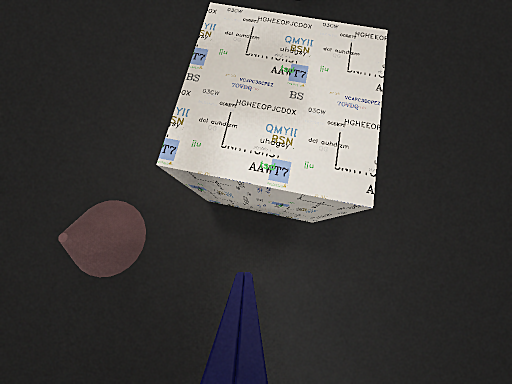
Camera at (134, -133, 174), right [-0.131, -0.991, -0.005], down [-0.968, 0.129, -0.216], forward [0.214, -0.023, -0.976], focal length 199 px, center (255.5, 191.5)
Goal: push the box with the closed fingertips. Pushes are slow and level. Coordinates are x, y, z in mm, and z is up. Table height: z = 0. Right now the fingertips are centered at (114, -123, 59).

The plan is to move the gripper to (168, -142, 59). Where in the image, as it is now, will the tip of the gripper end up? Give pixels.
(264, 176)

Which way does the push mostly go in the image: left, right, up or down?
up

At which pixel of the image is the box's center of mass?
(273, 138)

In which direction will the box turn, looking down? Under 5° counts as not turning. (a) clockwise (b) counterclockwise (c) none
c

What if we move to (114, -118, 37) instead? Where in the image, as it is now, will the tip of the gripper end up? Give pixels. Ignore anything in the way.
(238, 269)

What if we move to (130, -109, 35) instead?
(222, 246)

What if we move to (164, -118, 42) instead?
(229, 194)

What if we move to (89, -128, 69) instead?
(258, 336)

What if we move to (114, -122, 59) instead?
(241, 275)

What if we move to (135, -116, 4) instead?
(237, 237)
